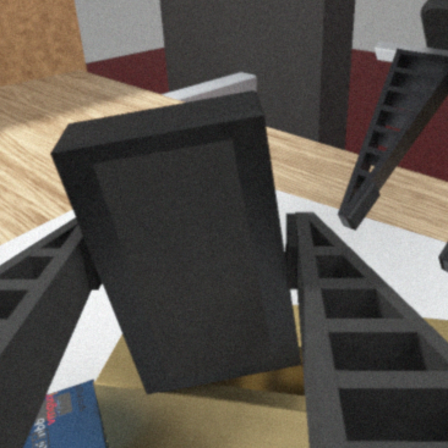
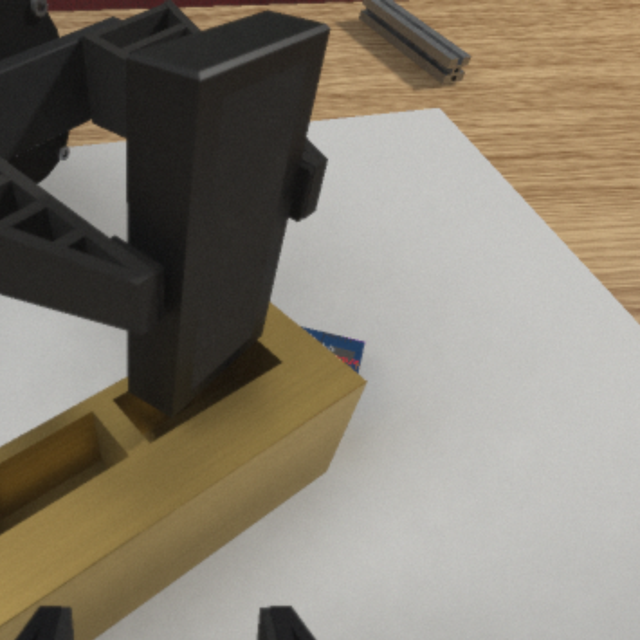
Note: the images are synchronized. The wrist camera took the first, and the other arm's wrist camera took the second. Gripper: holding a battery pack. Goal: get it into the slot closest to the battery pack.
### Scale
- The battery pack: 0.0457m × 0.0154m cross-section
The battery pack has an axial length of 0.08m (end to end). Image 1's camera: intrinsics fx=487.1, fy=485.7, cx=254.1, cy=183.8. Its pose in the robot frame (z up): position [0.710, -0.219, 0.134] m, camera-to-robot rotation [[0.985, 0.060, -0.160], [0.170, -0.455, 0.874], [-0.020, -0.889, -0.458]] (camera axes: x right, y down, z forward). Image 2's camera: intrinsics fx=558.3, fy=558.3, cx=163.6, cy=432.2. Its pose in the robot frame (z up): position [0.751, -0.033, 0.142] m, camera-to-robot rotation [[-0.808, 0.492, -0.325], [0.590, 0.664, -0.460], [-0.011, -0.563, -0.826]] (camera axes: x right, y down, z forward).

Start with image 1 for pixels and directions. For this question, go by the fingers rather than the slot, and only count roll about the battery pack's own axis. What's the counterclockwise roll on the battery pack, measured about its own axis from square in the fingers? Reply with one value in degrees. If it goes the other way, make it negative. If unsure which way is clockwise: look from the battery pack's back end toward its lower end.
7
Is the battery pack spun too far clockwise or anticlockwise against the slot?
anticlockwise
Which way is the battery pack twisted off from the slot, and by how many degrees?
Counterclockwise, 16°
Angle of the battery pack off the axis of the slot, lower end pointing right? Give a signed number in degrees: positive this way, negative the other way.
8
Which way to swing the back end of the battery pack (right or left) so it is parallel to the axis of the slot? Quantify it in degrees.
8 degrees right
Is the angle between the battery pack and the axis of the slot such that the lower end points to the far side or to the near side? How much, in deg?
2 degrees to the far side
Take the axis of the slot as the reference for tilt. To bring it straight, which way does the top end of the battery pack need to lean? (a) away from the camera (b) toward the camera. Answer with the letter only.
a
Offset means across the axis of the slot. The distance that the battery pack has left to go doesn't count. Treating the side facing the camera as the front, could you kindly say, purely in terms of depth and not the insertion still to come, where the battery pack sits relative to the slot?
In front of it
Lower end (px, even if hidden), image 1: (223, 360)
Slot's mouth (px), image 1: (232, 361)
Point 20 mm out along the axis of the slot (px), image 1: (229, 312)
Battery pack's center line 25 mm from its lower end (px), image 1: (207, 300)
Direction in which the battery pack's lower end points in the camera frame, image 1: [0.15, 0.86, 0.49]
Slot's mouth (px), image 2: (199, 380)
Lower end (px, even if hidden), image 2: (198, 364)
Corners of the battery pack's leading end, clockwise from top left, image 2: (131, 393), (221, 319), (258, 337), (171, 417)
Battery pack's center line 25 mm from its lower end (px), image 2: (207, 291)
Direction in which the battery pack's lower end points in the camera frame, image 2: [-0.05, 0.66, 0.75]
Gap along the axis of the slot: 3 mm
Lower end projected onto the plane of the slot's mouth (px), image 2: (198, 371)
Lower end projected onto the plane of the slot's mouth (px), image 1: (224, 368)
